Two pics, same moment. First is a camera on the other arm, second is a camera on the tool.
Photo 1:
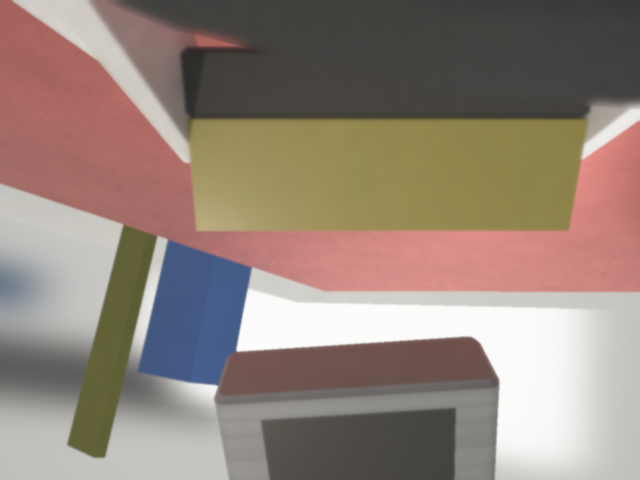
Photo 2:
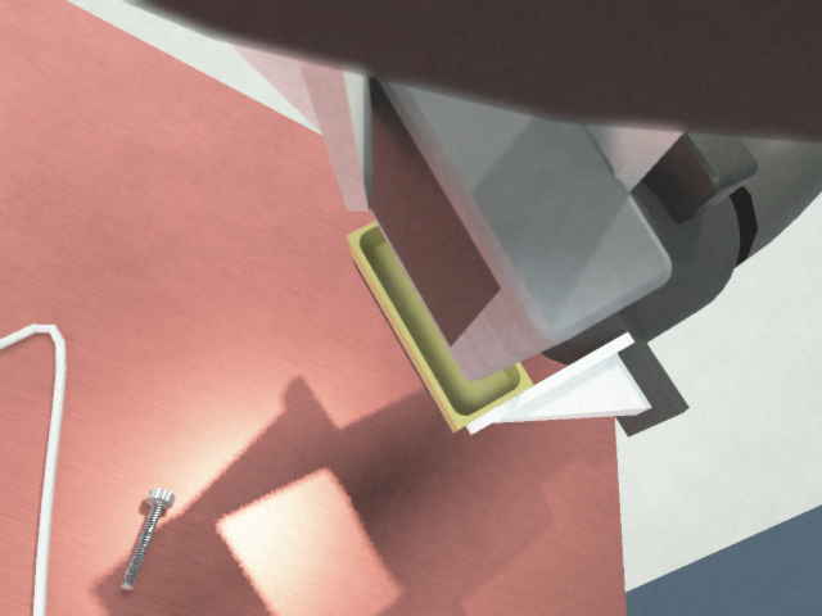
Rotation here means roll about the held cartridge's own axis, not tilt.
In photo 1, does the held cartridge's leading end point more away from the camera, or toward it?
toward
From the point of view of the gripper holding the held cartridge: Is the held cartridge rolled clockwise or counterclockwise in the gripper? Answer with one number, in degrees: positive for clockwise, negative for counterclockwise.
-29
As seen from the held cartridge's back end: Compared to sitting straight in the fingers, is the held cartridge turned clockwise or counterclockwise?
counterclockwise
